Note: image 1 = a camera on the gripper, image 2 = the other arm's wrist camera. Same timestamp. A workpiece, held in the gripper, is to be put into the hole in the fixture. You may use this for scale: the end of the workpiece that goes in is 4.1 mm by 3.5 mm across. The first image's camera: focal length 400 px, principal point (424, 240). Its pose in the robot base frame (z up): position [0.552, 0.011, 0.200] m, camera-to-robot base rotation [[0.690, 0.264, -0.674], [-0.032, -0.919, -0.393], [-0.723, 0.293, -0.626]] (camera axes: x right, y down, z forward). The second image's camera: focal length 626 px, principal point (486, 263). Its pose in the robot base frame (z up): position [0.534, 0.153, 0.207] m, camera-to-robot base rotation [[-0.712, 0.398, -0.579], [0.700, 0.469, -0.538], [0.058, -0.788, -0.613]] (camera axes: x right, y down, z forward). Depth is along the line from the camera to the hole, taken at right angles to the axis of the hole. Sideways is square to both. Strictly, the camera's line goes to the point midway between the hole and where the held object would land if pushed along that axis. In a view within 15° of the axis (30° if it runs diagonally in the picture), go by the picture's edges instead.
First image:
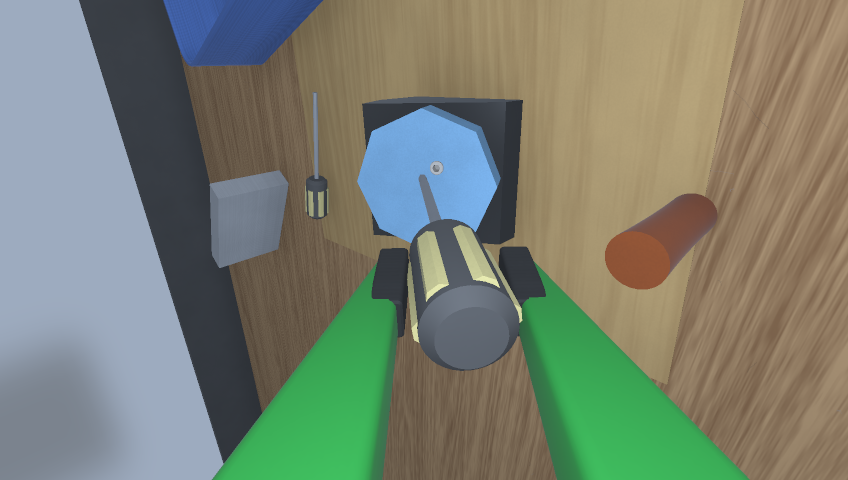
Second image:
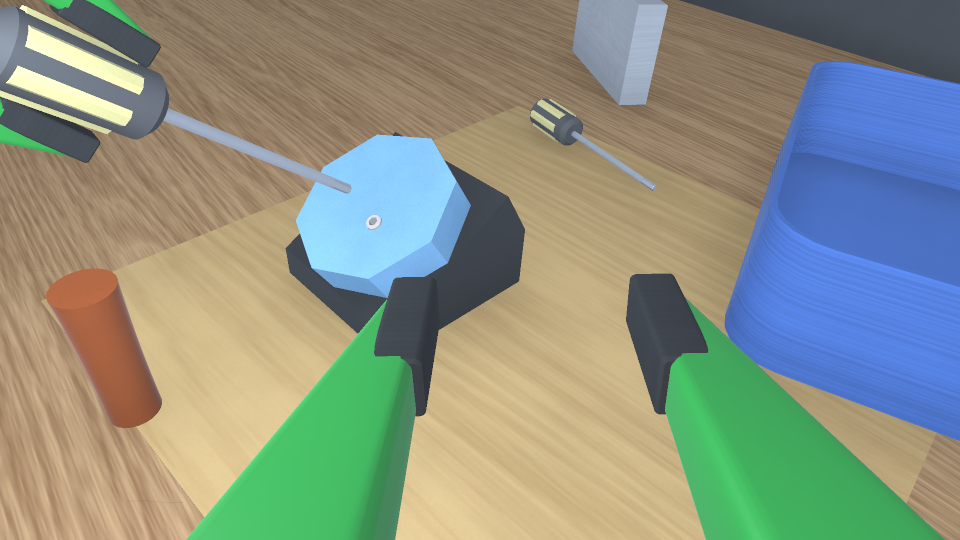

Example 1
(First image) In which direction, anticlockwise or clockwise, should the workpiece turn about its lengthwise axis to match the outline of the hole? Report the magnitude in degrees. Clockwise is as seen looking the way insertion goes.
Hard to tell from this view: probably between 5° clockwise and 26° anticlockwise. A closer look or another angle would help.
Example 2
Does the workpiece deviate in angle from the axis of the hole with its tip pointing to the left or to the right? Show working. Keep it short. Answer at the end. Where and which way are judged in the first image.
Tip at (422, 178)
50 mm back along its center line: (433, 212)
If it were straight, that would be at (386, 211)
The difference has a component of 44.7 px to the right
At about 2.6 px/mm, that's 44.7 / 2.6 = 17.2 mm
Its rear end leans asin(17.2 / 50) = 20° that way, so its tip points to the left
Final answer: left
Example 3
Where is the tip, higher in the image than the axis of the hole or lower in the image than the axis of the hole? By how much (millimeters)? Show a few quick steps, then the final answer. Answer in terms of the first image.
Tip at (422, 178), hole at (436, 168)
Gap along the axis ≈ 23.8 mm
Pushed straight in, it lands at (434, 166)
Its miss has a component of 1.4 px toward the top of the picture
Scale that way ≈ 1.85 px/mm
Offset = 1.4 / 1.85 = 0.8 mm
Final answer: higher, 0.8 mm
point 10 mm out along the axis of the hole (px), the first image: (431, 172)
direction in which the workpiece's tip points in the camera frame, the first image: [-0.08, -0.39, 0.92]
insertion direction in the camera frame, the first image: [0.27, -0.39, 0.88]
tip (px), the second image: (348, 189)
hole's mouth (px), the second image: (372, 221)
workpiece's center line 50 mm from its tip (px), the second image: (245, 146)
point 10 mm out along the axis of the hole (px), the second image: (361, 208)
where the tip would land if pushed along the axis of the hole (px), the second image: (375, 220)
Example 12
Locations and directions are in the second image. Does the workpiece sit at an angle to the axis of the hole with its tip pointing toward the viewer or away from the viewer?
away
